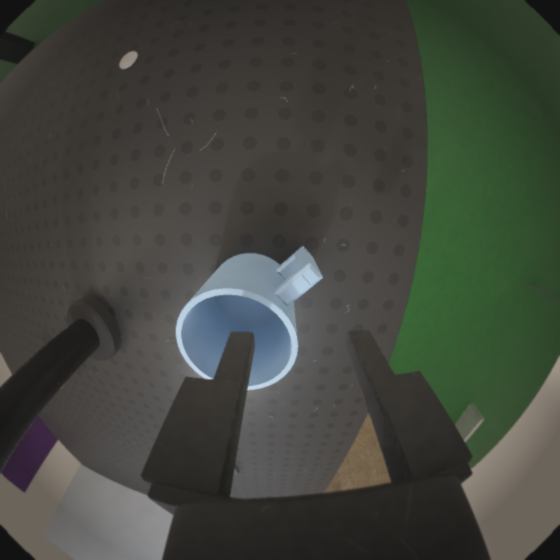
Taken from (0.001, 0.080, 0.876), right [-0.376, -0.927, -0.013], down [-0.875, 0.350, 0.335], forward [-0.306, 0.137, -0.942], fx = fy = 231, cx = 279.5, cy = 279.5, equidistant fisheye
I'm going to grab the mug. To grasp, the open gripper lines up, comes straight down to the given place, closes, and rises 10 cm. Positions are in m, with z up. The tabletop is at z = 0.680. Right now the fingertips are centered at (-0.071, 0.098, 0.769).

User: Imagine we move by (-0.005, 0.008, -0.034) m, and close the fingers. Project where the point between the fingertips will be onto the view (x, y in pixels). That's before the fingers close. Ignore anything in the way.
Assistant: (290, 321)

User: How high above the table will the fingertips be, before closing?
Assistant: 0.055 m

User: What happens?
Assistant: It's held firmly, and lifts cleanly.

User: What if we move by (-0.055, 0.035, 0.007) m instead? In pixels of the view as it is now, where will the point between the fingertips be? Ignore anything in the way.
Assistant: (280, 418)

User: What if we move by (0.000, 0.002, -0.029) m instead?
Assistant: (296, 317)

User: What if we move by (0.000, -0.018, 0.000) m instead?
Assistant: (331, 330)

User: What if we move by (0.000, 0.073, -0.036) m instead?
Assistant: (208, 341)
